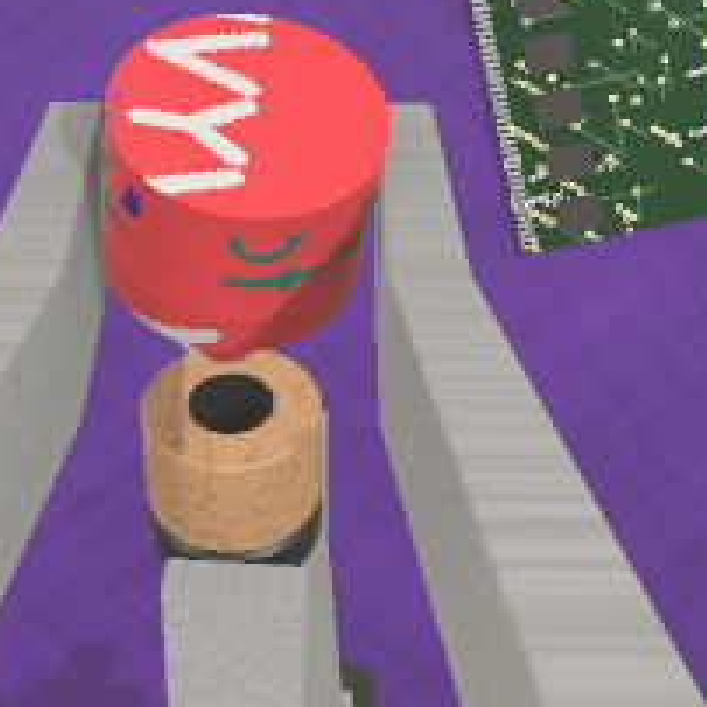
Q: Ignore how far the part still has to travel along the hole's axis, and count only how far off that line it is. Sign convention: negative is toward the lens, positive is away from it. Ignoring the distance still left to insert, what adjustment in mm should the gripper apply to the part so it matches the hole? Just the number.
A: 16.9
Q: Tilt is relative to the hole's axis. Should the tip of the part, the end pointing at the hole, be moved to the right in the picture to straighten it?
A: Yes
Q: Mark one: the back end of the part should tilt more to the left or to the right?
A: left
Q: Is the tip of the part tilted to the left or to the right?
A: The tip is tilted to the left.
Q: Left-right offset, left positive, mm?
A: 0.9 mm
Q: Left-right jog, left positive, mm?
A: -0.9 mm
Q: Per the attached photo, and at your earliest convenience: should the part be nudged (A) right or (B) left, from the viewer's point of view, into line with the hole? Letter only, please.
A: A
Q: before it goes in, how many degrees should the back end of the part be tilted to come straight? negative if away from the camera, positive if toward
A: -14°
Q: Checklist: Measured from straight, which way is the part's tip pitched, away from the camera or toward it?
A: The tip is pitched 14° away from the camera.
